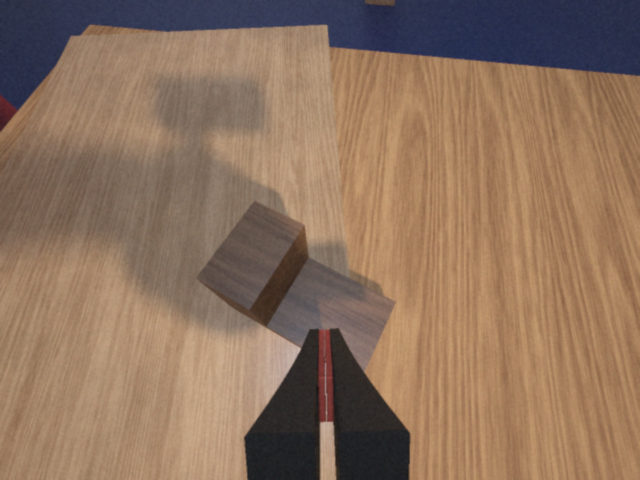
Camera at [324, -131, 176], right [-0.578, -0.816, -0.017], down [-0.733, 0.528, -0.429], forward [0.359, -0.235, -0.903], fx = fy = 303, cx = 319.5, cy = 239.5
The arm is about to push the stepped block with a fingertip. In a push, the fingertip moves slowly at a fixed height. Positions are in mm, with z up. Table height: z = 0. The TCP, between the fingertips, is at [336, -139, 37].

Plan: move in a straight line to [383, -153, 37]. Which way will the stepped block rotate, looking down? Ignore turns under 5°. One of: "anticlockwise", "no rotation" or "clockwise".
anticlockwise

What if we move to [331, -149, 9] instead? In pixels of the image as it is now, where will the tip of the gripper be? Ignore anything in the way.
[345, 349]

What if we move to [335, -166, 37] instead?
[375, 313]
